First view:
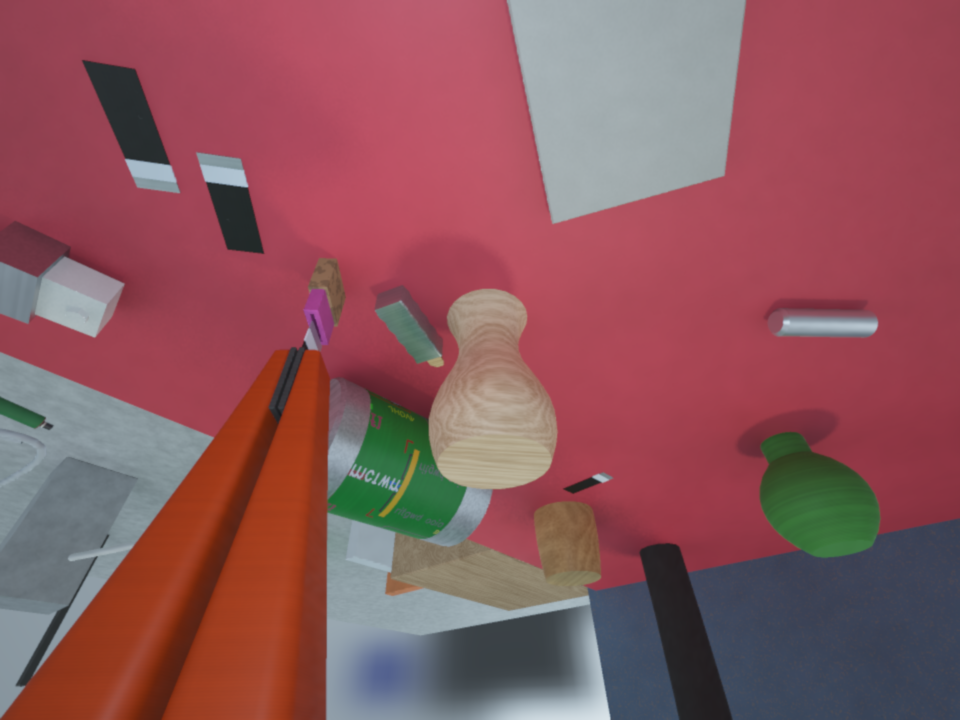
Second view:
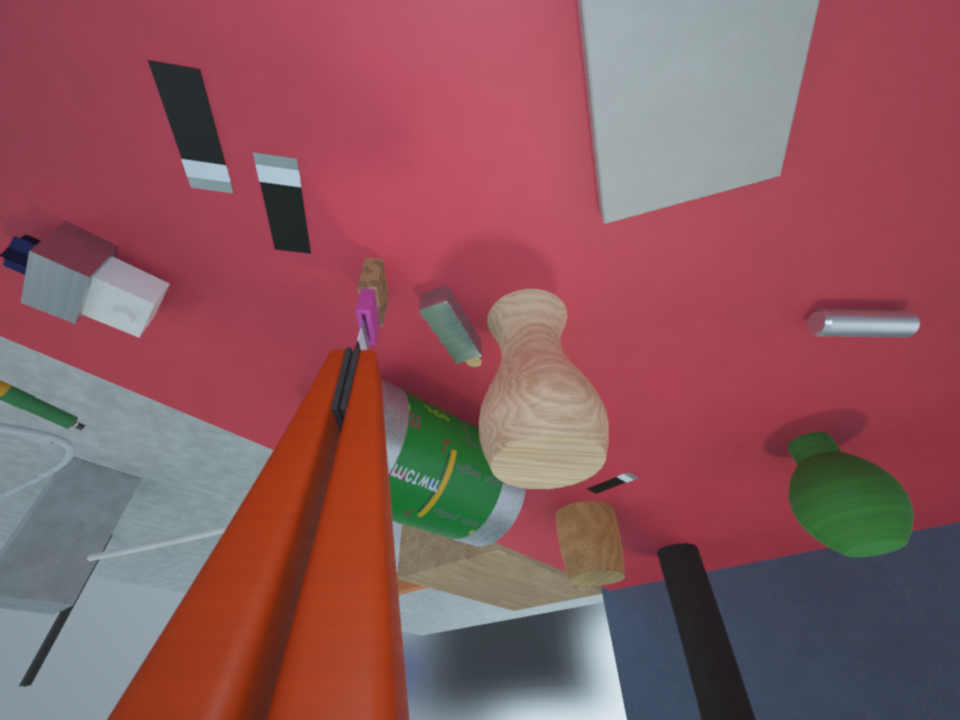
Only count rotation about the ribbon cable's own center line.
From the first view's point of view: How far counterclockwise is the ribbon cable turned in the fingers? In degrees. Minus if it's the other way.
0
